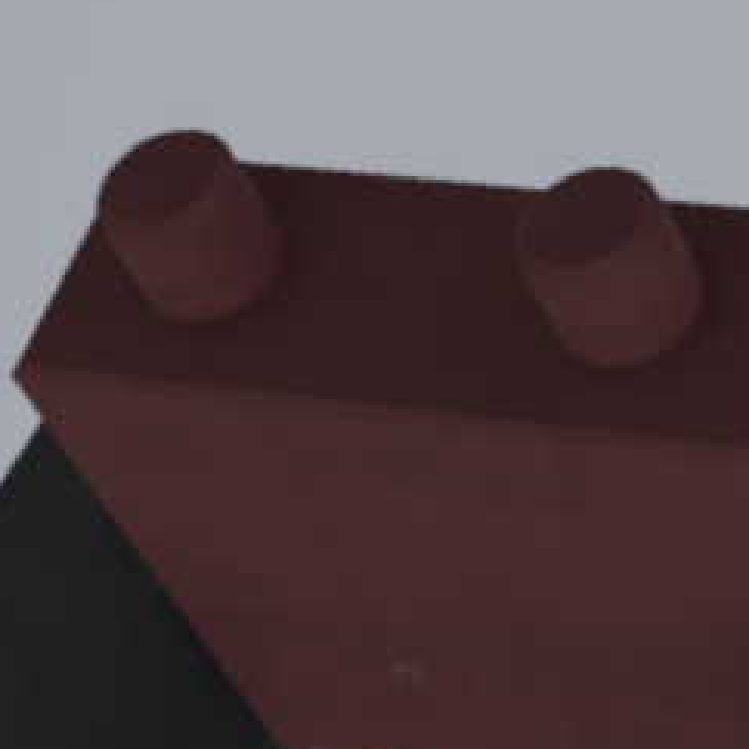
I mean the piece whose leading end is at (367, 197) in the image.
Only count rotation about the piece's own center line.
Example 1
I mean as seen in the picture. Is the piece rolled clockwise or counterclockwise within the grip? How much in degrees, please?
Counterclockwise, 6°
